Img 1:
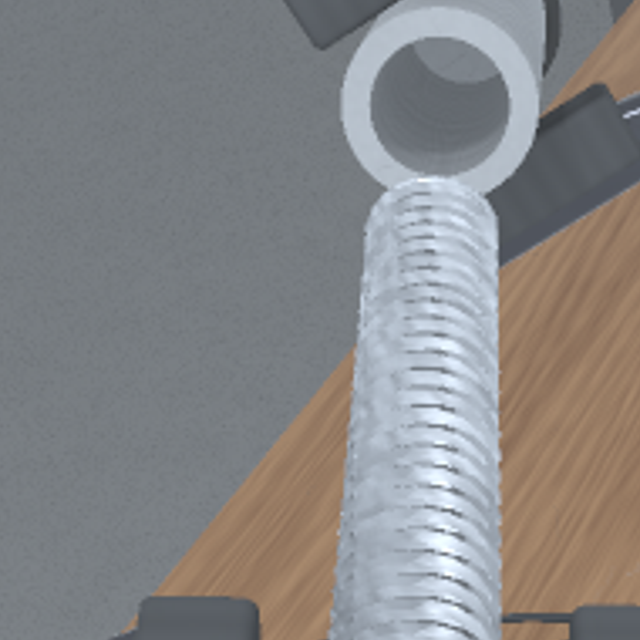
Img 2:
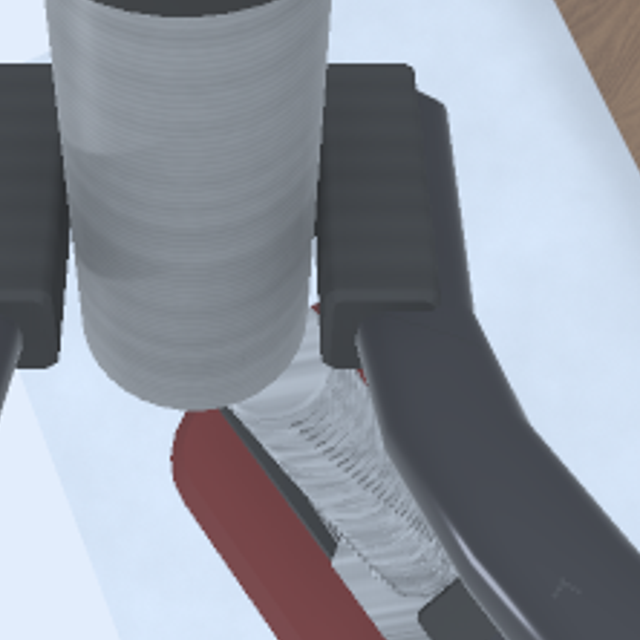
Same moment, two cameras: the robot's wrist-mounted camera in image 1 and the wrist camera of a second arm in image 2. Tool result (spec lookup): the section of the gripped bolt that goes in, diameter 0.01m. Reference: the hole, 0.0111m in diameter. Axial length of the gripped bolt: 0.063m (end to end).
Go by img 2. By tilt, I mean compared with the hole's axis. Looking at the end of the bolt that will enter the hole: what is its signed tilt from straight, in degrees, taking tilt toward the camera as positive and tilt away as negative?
9°
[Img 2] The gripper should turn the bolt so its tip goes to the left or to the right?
So the tip goes to the right.
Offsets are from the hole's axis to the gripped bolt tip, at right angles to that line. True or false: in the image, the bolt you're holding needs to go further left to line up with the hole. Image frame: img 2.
True
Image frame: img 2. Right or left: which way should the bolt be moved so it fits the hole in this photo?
left
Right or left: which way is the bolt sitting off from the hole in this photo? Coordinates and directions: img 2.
right
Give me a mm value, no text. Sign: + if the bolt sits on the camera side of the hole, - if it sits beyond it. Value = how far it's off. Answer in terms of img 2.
-3.3
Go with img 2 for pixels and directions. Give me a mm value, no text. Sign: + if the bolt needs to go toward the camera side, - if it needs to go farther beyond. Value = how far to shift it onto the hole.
3.3
